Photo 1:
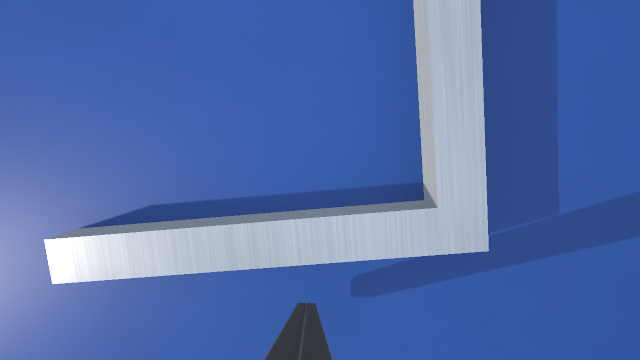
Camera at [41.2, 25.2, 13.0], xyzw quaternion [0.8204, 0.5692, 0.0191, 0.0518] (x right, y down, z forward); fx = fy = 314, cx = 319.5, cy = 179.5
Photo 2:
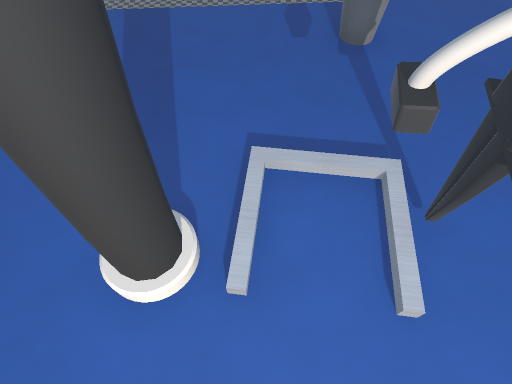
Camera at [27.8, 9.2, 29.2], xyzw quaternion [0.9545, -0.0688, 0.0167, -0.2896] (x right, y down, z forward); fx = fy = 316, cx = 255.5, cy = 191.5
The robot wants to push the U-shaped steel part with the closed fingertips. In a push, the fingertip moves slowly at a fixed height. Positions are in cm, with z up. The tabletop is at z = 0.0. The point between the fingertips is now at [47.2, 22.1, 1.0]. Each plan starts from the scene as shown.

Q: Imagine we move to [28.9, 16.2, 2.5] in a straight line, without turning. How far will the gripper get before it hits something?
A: About 2.1 cm

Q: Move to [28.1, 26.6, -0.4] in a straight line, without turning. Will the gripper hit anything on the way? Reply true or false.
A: true

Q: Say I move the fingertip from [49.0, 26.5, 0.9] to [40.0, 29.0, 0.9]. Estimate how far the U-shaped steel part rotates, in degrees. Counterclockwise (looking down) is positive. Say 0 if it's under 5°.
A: 14

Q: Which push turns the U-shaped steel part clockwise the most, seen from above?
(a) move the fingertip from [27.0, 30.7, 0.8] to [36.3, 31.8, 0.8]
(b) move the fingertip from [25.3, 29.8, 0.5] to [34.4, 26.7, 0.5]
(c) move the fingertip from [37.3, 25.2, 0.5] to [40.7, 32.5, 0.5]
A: (a)

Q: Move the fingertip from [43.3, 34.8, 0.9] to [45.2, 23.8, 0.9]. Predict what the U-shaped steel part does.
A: It slides, and turns clockwise by about 25° (seen from above).

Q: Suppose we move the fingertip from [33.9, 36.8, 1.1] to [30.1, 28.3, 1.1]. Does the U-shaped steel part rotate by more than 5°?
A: Yes

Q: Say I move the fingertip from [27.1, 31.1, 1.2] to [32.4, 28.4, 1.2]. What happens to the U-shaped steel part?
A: It slides along with almost no turn.

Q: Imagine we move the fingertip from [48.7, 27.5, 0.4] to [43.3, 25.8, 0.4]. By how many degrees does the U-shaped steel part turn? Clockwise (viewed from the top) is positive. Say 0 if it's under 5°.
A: 0

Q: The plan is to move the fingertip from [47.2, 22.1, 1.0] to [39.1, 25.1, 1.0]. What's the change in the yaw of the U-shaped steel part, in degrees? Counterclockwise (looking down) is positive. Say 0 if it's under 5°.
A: 0
